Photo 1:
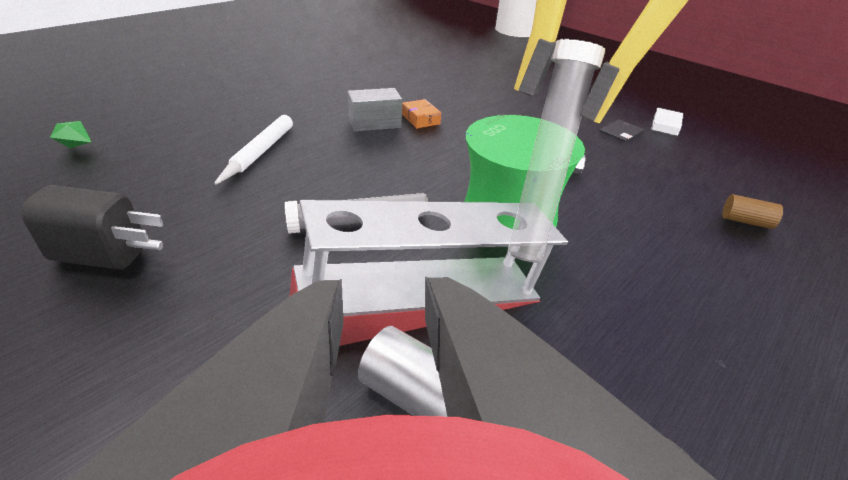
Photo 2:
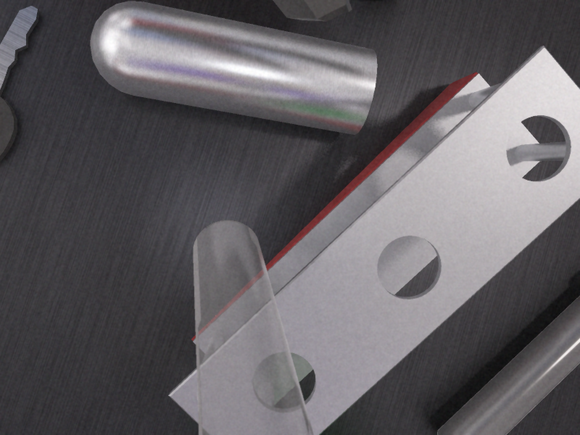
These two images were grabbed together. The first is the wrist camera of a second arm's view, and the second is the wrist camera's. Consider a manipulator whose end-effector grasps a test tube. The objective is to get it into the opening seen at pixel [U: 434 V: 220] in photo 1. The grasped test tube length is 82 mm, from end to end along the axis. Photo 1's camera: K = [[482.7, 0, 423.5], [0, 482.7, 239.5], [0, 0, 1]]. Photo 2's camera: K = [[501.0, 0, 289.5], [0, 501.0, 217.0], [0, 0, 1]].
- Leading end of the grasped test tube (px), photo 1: (524, 256)
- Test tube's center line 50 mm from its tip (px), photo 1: (557, 133)
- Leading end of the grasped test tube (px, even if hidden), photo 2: (226, 248)
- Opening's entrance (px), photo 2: (409, 267)
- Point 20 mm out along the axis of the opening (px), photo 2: (437, 289)
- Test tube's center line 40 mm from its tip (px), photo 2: (246, 376)
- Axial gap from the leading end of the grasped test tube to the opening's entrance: 5.6 mm
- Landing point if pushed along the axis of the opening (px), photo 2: (228, 243)
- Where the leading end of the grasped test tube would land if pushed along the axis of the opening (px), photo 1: (519, 267)
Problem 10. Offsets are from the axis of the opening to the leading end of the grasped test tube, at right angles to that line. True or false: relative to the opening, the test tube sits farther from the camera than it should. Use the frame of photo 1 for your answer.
False
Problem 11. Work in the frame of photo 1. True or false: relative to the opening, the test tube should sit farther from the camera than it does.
True
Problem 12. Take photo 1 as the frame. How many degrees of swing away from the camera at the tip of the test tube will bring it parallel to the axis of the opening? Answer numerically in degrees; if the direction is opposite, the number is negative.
20
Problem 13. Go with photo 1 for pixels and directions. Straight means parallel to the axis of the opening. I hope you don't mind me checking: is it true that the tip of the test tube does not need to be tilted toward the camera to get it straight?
Yes
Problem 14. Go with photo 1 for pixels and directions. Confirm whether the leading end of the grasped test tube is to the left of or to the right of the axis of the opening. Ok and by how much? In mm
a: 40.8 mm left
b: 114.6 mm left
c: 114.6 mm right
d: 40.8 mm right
d
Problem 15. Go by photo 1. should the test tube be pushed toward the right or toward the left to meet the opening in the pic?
toward the left
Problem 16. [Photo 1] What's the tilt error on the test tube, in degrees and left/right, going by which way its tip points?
6° right
